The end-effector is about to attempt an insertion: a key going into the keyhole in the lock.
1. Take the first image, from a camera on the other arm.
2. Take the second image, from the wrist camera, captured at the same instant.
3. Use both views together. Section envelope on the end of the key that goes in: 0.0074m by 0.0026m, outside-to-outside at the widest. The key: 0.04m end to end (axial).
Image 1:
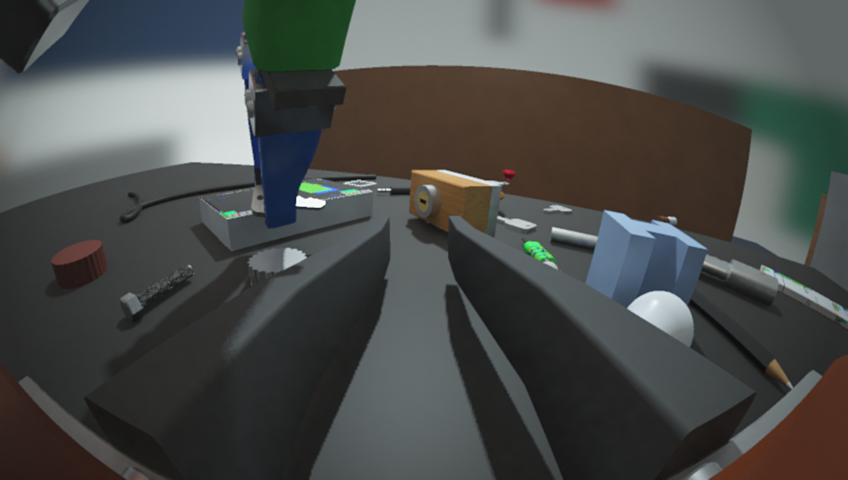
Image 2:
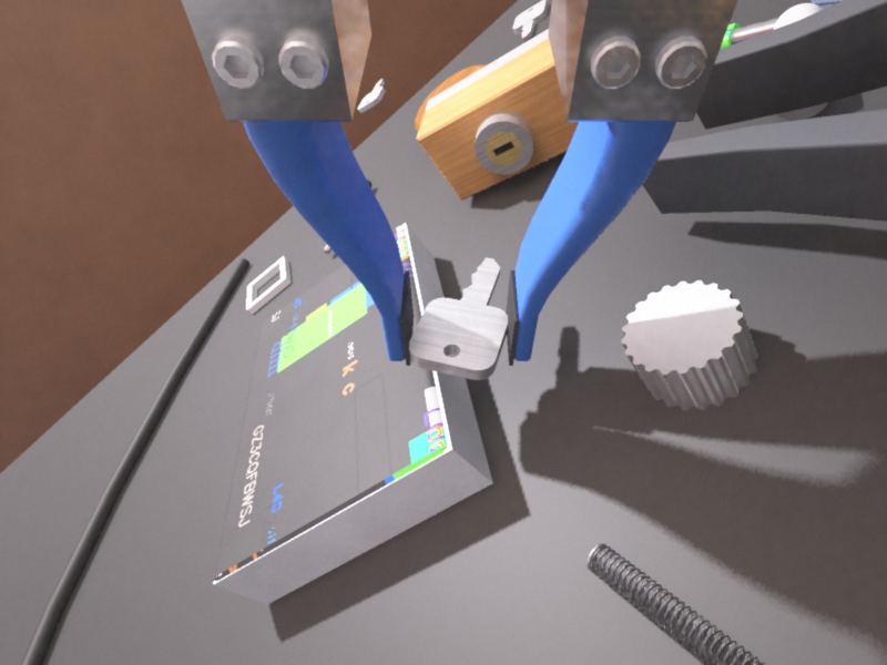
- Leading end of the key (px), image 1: (324, 204)
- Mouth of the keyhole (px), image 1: (423, 201)
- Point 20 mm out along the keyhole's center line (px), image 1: (395, 203)
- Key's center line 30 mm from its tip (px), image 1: (270, 200)
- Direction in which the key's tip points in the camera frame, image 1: [0.88, 0.04, 0.47]
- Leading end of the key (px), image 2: (489, 262)
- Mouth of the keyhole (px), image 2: (503, 148)
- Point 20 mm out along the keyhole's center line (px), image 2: (499, 180)
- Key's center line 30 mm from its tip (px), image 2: (458, 339)
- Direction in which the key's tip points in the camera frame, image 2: [0.28, -0.71, 0.65]
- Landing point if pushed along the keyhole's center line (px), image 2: (505, 137)
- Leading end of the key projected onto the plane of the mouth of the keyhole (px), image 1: (425, 197)

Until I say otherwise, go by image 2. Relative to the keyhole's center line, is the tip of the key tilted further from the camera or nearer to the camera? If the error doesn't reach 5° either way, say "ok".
ok

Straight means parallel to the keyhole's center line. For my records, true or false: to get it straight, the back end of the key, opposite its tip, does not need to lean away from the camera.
False

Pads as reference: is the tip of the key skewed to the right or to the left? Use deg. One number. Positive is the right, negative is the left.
+17

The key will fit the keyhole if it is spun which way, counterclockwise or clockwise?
counterclockwise

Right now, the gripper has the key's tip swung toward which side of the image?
Right

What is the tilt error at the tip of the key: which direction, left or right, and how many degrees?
Right, 10°

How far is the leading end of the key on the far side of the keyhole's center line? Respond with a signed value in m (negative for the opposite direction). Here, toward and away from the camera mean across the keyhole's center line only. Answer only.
-0.0046

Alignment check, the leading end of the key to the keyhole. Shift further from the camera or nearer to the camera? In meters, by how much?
Further, 0.0046 m
